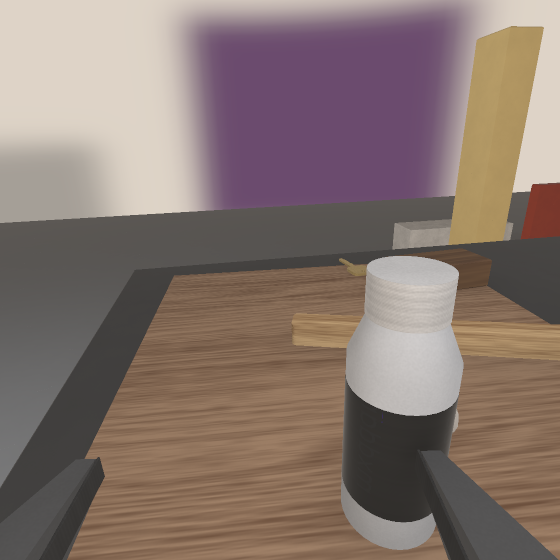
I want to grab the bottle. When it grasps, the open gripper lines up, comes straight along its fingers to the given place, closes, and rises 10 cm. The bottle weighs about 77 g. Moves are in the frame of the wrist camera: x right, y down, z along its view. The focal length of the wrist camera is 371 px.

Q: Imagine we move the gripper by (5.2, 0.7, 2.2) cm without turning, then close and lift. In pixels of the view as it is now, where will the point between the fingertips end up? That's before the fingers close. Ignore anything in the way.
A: (397, 452)

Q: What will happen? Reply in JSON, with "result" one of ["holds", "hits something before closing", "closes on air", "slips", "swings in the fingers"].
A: {"result": "holds"}

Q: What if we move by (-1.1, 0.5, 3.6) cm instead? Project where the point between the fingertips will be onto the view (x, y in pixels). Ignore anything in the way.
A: (238, 431)

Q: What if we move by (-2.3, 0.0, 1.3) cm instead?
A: (196, 444)
